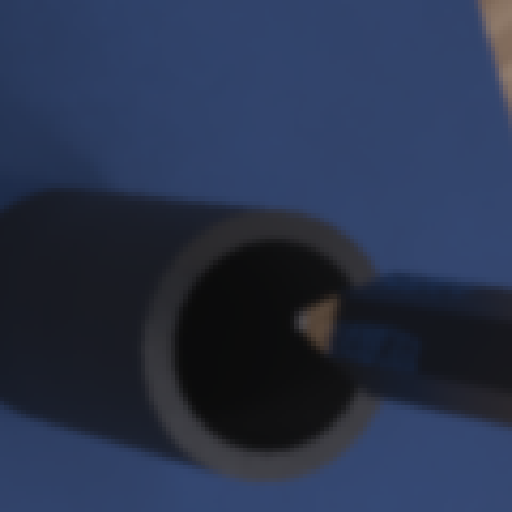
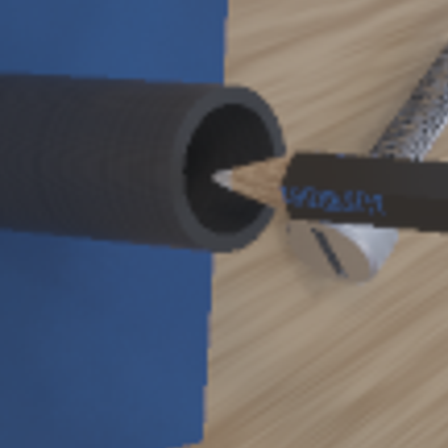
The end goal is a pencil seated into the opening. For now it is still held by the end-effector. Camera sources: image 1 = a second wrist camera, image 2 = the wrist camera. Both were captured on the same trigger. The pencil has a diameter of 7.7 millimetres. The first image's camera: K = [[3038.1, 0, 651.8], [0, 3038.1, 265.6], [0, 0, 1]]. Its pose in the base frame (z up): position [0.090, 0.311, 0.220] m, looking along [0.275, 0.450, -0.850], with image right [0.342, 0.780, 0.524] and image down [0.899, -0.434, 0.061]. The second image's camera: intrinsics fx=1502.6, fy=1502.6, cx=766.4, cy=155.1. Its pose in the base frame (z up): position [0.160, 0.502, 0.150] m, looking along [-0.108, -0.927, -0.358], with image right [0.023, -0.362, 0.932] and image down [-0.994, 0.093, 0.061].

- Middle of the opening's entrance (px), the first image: (272, 346)
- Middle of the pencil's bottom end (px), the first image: (303, 320)
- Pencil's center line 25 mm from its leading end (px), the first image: (489, 353)
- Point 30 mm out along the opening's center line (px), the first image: (498, 391)
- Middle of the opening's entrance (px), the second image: (231, 169)
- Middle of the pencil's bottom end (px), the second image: (215, 177)
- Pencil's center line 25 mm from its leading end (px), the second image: (423, 195)
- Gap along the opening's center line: 0.2 mm
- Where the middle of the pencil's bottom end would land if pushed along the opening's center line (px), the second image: (214, 177)
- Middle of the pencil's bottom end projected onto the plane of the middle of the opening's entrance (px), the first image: (302, 320)
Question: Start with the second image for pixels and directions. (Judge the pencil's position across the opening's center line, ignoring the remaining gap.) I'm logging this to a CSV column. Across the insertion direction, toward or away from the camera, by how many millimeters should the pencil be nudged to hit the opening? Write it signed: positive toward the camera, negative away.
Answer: -2.4
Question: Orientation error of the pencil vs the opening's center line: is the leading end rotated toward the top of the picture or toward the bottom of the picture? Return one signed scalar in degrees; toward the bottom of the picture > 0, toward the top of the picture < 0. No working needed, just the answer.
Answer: 0
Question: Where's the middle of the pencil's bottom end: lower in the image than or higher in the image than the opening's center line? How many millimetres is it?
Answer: Lower, 1.0 mm
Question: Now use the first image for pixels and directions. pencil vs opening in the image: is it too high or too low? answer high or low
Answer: high
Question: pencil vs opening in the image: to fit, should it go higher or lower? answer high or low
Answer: low
